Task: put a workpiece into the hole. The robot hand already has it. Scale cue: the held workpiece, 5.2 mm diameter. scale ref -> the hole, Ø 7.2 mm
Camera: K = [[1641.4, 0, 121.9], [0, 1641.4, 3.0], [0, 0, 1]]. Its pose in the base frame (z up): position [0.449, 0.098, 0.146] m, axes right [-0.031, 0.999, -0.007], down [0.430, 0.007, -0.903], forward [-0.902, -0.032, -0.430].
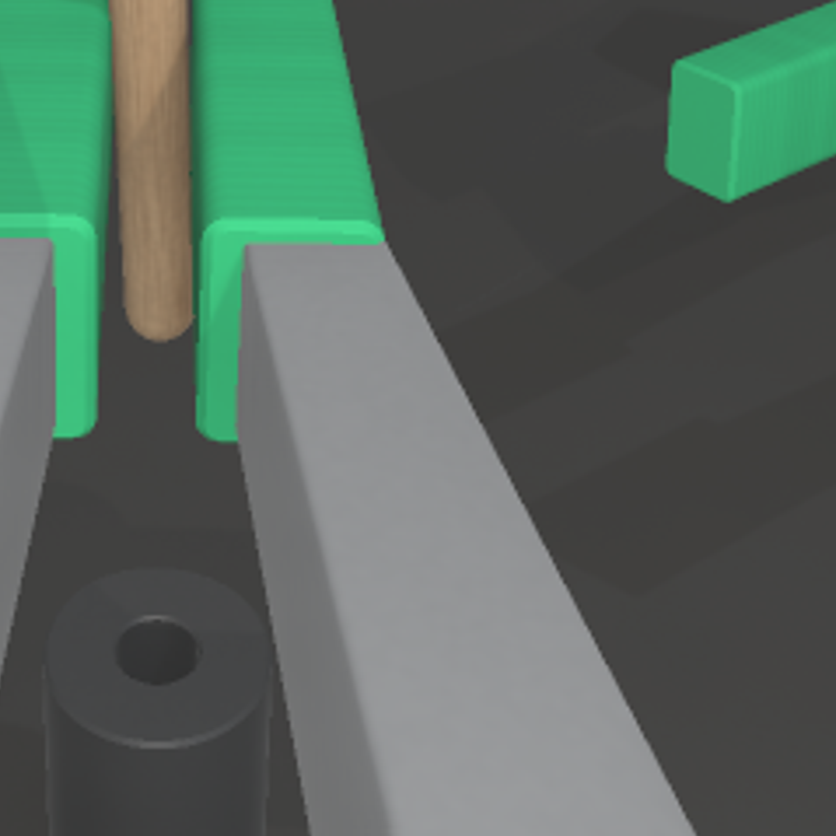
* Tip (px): (161, 332)
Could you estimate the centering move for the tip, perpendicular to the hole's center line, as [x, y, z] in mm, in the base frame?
[-5.1, -0.3, 0.0]
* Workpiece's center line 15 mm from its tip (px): (154, 161)
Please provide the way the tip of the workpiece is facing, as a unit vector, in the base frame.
[-0.03, 0.04, -1.00]
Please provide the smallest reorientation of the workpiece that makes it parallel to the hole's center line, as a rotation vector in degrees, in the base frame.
[-2, -2, 0]
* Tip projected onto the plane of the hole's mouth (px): (160, 697)
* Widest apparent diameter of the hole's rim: 83 px
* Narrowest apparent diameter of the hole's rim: 65 px
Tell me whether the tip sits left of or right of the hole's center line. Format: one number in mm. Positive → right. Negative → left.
0.3
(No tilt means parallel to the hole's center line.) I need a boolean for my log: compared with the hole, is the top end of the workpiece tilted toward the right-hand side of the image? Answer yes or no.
no
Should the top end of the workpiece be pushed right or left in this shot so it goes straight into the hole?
Right.
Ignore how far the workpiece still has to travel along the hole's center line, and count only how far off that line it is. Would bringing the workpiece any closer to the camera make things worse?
Yes
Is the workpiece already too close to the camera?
Yes
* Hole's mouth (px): (157, 649)
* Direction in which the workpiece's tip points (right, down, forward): [0.04, 0.89, 0.45]
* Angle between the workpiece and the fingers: 88°
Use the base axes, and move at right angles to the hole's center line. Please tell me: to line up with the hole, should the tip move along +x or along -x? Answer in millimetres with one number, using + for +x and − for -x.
-5.1
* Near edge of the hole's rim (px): (157, 682)
